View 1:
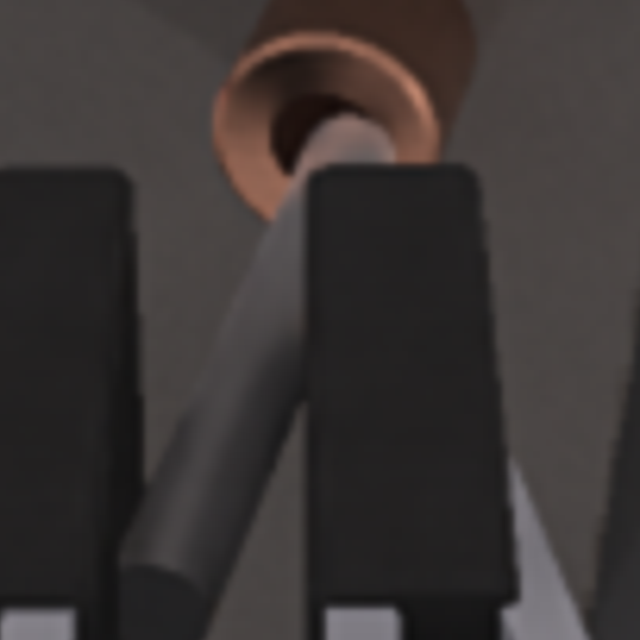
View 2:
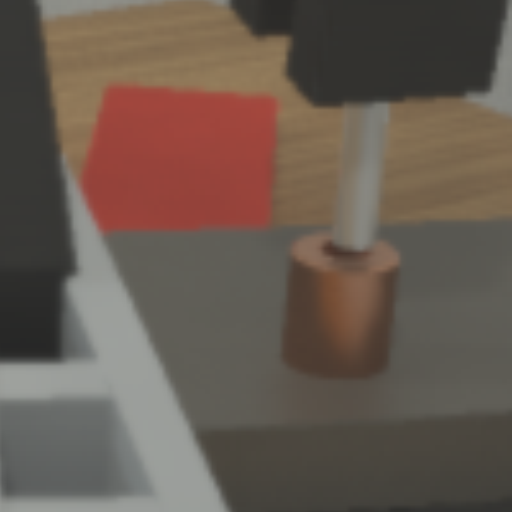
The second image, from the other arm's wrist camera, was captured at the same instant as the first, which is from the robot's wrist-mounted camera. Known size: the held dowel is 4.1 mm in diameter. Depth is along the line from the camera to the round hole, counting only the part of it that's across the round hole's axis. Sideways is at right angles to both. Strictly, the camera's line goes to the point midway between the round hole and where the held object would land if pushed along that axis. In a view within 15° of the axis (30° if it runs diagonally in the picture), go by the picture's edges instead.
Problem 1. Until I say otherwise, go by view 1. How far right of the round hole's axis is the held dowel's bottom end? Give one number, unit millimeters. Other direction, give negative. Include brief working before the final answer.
Leading end at [351, 158], round hole at [323, 143]
Gap along the axis ≈ 1.3 mm
Pushed straight in, it lands at [357, 145]
Its miss has a component of 31.2 px right
Scale that way ≈ 22.41 px/mm
Offset = 31.2 / 22.41 = 1.4 mm
Answer: 1.4
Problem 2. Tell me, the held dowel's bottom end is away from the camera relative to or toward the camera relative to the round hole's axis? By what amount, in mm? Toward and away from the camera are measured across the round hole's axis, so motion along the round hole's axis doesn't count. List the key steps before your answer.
View 1: leading end at [351, 158], round hole at [323, 143]
View 2: leading end at [354, 242], round hole at [345, 250]
Let g be the gap along the axis, d the offset away from view 1's camera, and s the offset to the right in view 1
s ≈ 1.4 mm
In view 1 it looks 0.1 mm out along the axis: 0.47 g + 0.88 d - 0.01 s = 0.1
In view 2 it looks 0.8 mm out along the axis: 0.94 g - 0.03 d - 0.34 s = 0.8
Solving: g = 1.3 mm, d = -0.6 mm
Answer: toward, 0.6 mm
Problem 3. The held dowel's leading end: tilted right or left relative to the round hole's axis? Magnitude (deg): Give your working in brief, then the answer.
Leading end at [351, 158]
30 mm back along its center line: [196, 513]
If it were straight, that would be at [196, 513]
The difference has a component of 0.0 px right
At about 27.3 px/mm, that's 0.0 / 27.3 = 0.0 mm
Its back end leans asin(0.0 / 30) = 0° that way
Answer: 0°
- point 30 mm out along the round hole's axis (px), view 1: [165, 492]
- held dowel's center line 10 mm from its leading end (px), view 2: [364, 139]
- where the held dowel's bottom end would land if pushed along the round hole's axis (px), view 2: [352, 255]
